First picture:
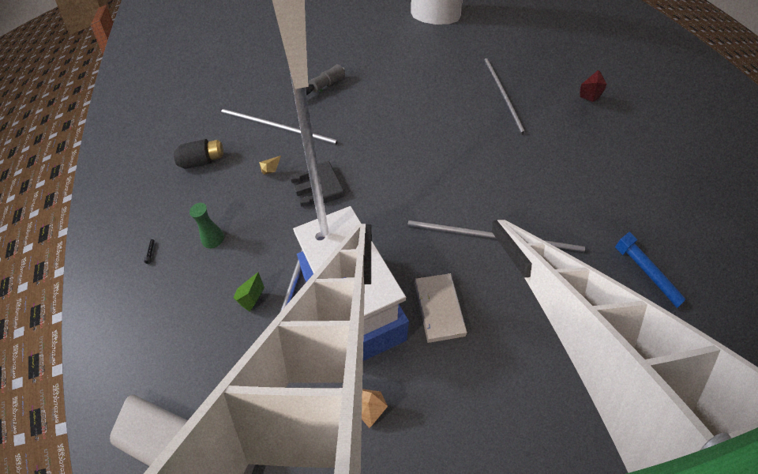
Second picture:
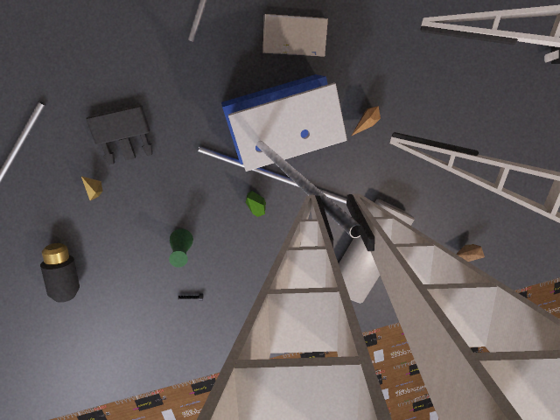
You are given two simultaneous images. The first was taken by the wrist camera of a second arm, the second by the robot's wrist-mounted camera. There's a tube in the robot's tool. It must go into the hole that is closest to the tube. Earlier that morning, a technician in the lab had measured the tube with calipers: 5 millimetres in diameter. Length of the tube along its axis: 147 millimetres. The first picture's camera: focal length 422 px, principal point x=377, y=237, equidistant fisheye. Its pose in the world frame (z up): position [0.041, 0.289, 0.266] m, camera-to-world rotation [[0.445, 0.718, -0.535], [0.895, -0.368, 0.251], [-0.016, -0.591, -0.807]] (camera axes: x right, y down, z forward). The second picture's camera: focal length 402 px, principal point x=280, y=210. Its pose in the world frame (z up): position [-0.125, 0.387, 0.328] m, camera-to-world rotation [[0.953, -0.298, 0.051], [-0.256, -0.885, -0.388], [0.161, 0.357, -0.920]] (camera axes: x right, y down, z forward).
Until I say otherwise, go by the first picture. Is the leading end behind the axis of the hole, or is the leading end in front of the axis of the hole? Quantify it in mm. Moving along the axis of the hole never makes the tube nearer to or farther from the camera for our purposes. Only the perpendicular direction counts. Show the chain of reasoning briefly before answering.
The first picture: leading end at x=324, y=232, hole at x=320, y=236
The second picture: leading end at x=260, y=144, hole at x=260, y=147
Let g be the gap along the axis, d the offset away from the first picture's camera, and s the offset to the right in the first picture
s ≈ 3.2 mm
In the first picture it looks 1.8 mm out along the axis: 0.61 g + 0.8 d - 0.01 s = 1.8
In the second picture it looks 1.3 mm across the axis (right is positive): -0.91 d + 0.42 s = 1.3
Solving: g = 2.9 mm, d = 0.0 mm
Answer: 0.0 mm
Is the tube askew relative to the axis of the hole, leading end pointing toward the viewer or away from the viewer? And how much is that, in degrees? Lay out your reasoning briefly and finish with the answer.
If it were straight, the tube would be seen about 38° from end-on
It's seen about 32° from end-on
Its rear end leans 38 - 32 = 6° toward the viewer, so its leading end points away from the viewer
Answer: 6° away
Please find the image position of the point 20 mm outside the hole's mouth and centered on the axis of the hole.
x=315, y=215
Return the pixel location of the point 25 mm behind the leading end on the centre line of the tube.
x=320, y=208
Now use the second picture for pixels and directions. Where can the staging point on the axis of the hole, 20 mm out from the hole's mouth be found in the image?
x=263, y=154
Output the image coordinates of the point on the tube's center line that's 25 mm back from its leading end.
x=269, y=152
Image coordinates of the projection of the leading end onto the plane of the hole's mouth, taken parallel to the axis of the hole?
x=259, y=143
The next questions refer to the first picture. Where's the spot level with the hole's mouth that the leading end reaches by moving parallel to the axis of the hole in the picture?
x=325, y=235
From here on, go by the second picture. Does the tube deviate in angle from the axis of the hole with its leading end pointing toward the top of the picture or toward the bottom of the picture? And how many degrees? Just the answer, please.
0°
